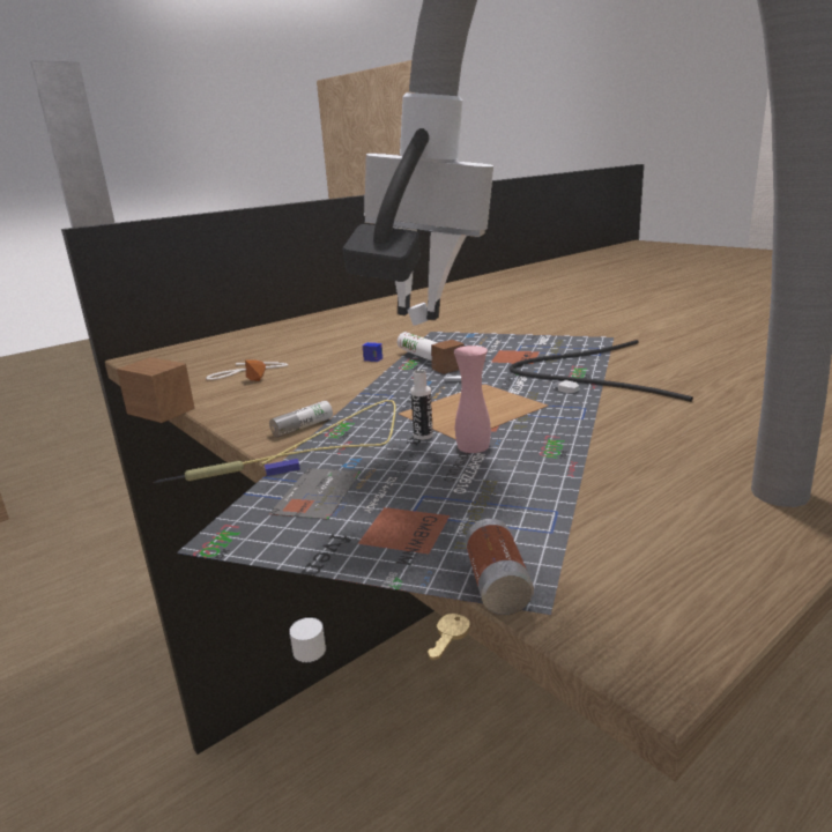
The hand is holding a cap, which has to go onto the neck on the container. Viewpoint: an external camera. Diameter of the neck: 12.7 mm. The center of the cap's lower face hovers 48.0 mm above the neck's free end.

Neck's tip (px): (419,371)
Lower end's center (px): (422,321)
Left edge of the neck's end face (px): (413,372)
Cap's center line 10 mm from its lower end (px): (418,312)
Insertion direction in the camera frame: [0.06, 0.92, 0.38]
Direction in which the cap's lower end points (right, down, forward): [0.35, 0.91, 0.24]
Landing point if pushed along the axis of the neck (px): (424,367)

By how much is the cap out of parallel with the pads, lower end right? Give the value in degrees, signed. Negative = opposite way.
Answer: 26.5

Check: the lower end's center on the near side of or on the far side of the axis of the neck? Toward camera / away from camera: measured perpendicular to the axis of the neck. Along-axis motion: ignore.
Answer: Far side

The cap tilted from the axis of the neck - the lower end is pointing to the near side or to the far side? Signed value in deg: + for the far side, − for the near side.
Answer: -7.6

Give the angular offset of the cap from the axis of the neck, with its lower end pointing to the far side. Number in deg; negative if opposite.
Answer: -7.6

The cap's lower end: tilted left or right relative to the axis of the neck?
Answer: Right
